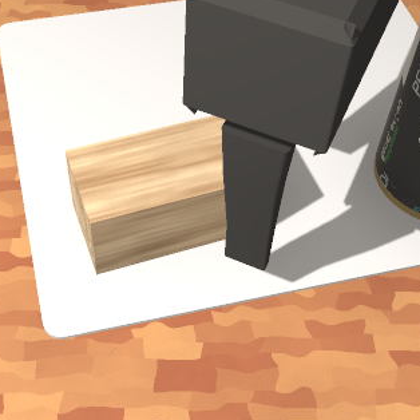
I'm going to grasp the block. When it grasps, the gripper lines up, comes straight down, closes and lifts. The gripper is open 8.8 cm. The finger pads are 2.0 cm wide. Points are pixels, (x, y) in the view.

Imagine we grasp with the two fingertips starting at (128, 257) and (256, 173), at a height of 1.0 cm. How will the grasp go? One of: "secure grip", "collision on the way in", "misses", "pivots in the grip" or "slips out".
collision on the way in
